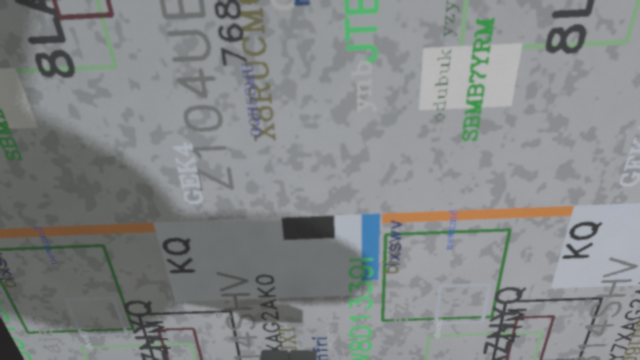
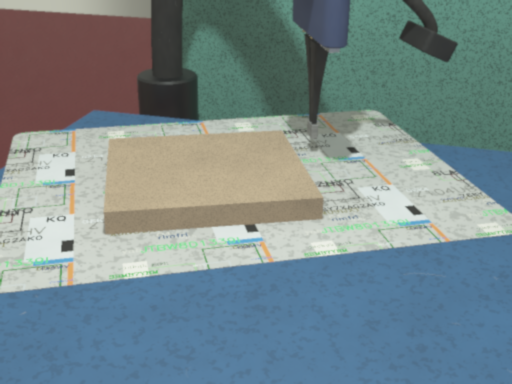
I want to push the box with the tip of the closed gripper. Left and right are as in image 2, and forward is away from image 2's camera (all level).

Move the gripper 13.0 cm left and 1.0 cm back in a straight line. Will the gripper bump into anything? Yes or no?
Yes
